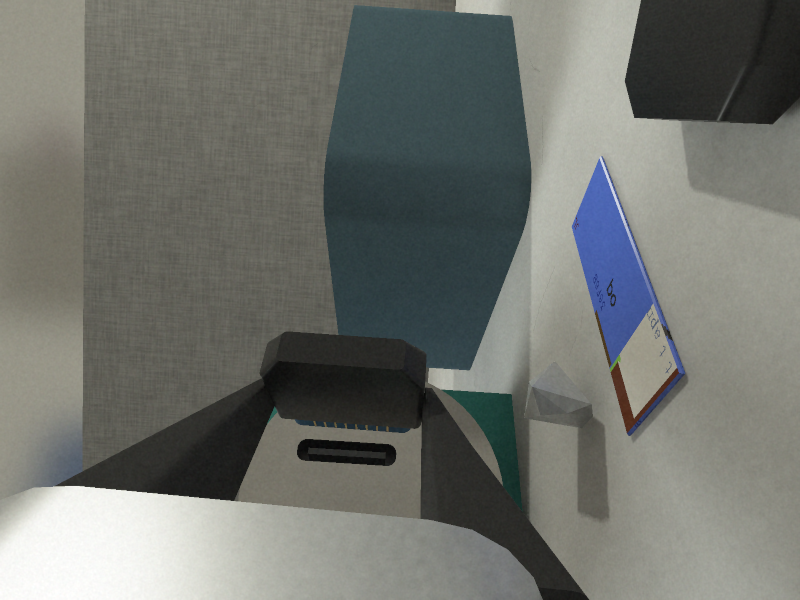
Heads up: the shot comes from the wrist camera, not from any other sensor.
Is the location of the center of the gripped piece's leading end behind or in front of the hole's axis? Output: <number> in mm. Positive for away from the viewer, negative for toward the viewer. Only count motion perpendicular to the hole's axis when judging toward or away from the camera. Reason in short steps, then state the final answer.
Leading end at (353, 417), hole at (346, 452)
Gap along the axis ≈ 34.5 mm
Pushed straight in, it lands at (356, 461)
Its miss has a component of 10.2 px toward the viewer
Scale that way ≈ 3.05 px/mm
Offset = 10.2 / 3.05 = 3.3 mm
Answer: -3.3

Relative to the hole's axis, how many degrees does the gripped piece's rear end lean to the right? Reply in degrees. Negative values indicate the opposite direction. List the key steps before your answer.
Leading end at (353, 417)
30 mm back along its center line: (343, 363)
If it were straight, that would be at (349, 361)
The difference has a component of 6.1 px to the left
At about 4.59 px/mm, that's 6.1 / 4.59 = 1.3 mm
Its rear end leans asin(1.3 / 30) = 2° that way, so its leading end points to the right
Answer: -2
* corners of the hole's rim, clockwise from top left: (299, 438), (396, 444), (395, 466), (295, 460)
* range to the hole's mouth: 17.3 cm
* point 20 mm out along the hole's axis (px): (344, 428)
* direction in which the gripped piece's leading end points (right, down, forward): [0.00, 0.59, 0.81]
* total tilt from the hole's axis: 3°
